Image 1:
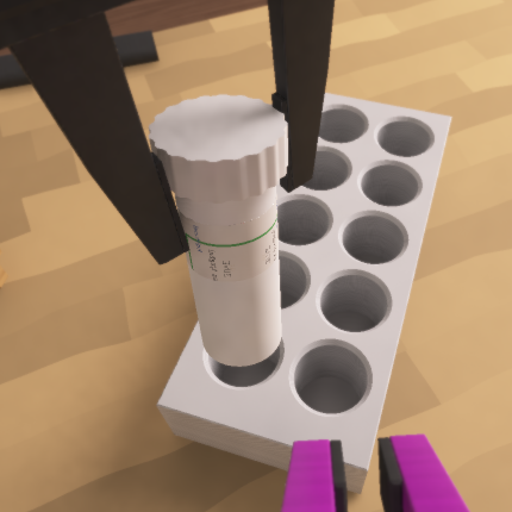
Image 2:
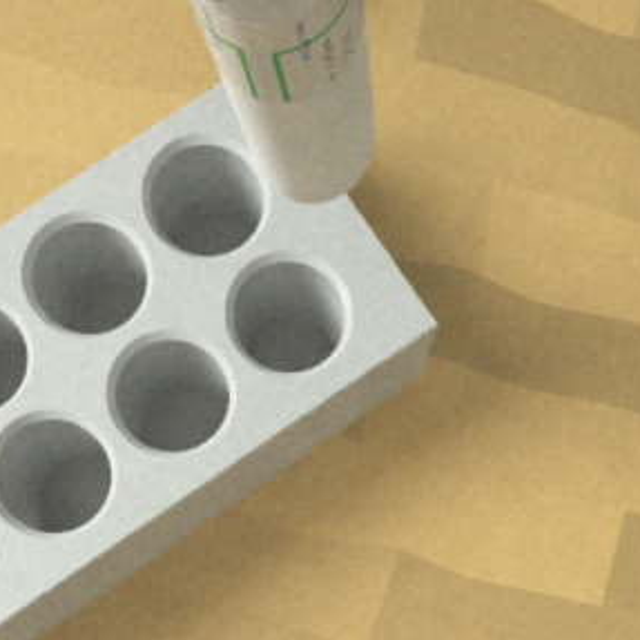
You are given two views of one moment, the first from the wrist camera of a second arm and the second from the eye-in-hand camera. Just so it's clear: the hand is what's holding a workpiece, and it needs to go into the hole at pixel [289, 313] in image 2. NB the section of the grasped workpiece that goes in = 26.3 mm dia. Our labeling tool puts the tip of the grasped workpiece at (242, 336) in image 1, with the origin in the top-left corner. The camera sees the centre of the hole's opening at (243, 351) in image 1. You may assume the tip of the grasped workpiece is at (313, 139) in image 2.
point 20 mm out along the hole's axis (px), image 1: (238, 328)
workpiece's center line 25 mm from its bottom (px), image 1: (236, 283)
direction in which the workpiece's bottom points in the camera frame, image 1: [-0.01, 0.74, 0.67]
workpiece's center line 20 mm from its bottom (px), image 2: (300, 82)
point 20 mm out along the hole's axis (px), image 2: (287, 275)
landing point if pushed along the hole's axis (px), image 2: (311, 253)
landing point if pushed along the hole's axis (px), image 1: (253, 388)

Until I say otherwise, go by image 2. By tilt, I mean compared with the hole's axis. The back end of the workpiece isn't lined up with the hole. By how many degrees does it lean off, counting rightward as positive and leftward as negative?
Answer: -8°

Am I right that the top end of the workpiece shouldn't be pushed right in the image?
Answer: No

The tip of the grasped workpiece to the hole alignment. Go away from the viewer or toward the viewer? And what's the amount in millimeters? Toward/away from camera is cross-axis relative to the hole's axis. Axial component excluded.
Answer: 16.3 mm toward

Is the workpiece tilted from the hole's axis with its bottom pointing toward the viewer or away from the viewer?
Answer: away

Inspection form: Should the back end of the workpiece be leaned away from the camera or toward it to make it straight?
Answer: The back end should be leaned 9° away from the camera.

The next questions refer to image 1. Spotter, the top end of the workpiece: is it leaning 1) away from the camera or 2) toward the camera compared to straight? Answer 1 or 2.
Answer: 1

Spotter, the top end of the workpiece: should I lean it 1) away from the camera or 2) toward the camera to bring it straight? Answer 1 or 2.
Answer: 2
